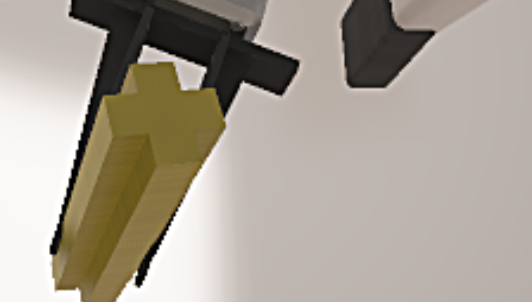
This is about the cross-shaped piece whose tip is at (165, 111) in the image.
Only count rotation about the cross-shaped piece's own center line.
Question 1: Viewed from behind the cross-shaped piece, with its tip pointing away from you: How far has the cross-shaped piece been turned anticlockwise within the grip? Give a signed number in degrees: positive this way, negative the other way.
-31
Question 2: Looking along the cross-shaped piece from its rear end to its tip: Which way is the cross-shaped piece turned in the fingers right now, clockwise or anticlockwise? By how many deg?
31 deg clockwise
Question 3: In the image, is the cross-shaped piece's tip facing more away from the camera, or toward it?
toward
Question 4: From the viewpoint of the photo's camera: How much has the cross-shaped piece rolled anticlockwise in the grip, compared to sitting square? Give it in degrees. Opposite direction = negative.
31
